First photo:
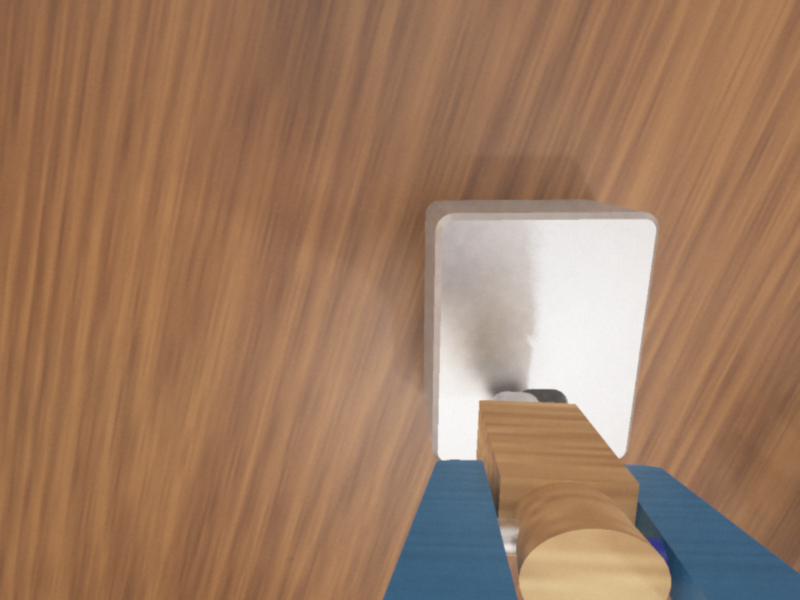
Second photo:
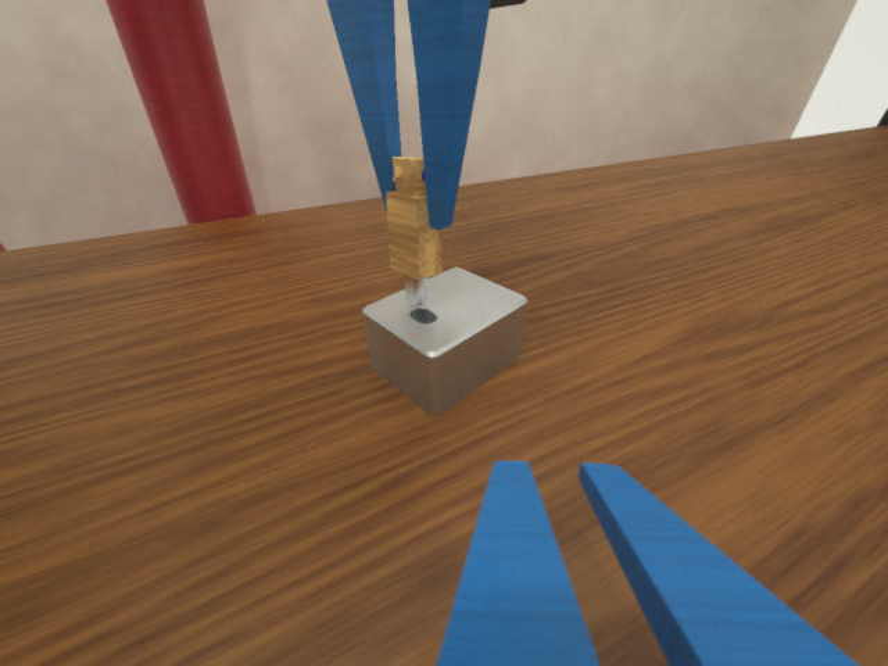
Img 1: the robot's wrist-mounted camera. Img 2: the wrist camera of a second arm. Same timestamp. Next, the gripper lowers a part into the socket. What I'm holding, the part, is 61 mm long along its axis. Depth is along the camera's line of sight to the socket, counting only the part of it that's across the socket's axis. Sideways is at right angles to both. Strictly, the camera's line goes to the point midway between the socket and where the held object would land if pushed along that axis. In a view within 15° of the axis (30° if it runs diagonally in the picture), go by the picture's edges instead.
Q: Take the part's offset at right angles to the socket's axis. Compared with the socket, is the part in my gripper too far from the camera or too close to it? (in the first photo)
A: It's too close to the camera.
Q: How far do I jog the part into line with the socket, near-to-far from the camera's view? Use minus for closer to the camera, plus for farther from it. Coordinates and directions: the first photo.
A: +6.0 mm
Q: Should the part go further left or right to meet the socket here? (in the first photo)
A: right
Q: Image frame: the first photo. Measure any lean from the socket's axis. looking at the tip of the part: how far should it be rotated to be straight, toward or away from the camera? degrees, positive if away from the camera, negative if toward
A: -8°
